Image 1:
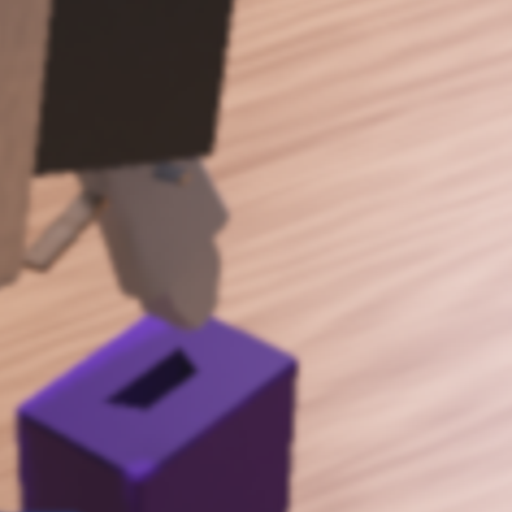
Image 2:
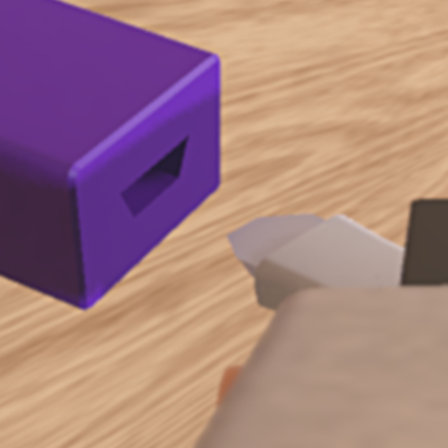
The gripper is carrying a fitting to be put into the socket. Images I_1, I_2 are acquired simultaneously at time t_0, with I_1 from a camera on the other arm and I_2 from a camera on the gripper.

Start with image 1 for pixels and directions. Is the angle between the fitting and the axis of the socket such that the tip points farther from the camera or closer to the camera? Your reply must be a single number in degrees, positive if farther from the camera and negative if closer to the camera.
+6
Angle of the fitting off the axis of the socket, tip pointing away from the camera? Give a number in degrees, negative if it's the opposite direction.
+6
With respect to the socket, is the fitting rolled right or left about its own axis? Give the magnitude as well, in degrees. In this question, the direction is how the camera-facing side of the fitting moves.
0 degrees
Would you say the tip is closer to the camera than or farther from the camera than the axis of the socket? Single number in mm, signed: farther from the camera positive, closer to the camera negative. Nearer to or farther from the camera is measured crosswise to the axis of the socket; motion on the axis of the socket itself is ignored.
-1.0
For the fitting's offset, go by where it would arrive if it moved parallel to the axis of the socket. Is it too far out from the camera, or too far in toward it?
Too far in toward the camera, 1.0 mm.
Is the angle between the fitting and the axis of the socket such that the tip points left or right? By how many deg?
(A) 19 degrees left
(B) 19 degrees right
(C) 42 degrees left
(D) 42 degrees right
B
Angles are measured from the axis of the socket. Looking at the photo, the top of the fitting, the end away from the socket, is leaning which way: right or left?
left
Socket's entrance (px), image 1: (157, 382)
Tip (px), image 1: (203, 317)
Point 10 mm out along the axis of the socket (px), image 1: (157, 280)
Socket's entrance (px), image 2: (156, 180)
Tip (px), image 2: (242, 231)
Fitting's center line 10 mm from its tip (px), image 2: (329, 272)
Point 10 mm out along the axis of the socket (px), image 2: (264, 221)
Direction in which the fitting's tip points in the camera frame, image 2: [-0.77, -0.34, 0.54]
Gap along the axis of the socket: 7.1 mm
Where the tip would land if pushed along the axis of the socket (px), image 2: (168, 203)
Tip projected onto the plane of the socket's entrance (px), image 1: (201, 389)
